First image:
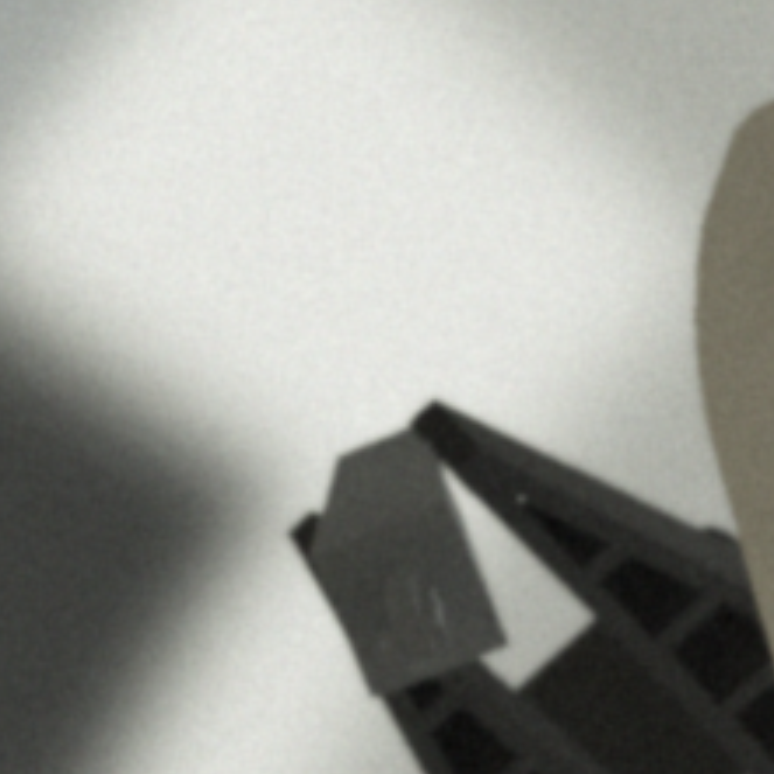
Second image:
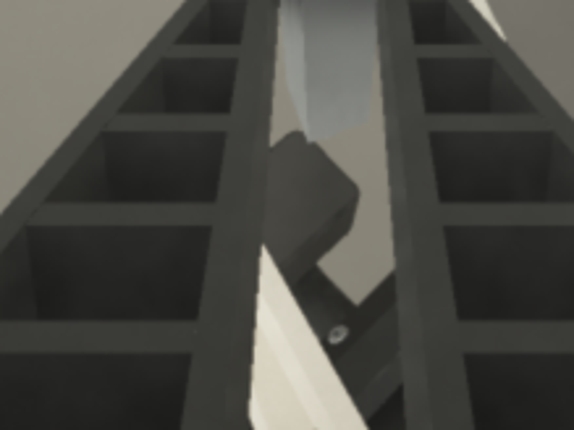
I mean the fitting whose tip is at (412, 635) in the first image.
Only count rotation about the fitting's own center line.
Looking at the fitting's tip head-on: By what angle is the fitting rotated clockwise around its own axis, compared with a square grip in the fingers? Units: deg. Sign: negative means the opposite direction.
20
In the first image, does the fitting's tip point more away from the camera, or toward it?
Toward
